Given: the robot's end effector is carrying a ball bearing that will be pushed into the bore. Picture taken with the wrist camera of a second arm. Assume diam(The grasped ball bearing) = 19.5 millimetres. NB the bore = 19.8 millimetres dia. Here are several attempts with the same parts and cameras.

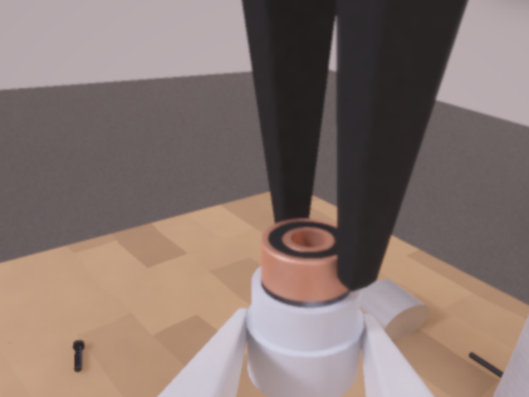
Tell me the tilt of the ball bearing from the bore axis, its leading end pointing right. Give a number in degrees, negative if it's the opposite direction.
0
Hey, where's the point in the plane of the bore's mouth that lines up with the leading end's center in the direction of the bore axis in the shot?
(306, 281)

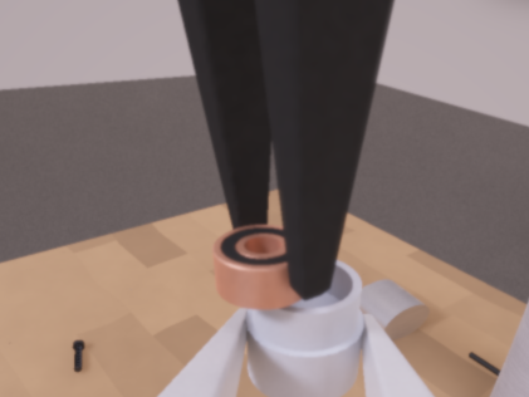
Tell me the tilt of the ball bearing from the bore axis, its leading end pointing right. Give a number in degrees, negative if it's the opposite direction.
+1
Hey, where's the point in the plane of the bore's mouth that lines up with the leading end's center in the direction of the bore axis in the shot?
(264, 289)

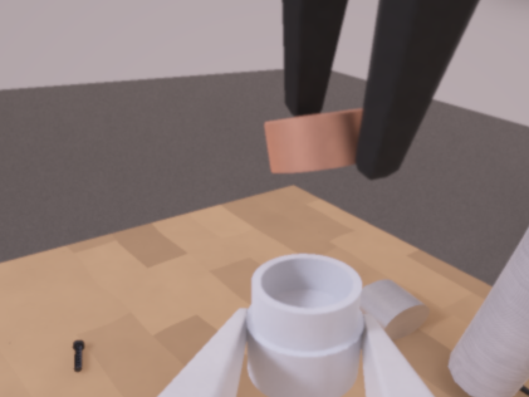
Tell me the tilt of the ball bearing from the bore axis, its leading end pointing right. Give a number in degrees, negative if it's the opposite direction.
+10
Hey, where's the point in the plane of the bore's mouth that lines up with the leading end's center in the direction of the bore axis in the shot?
(316, 278)
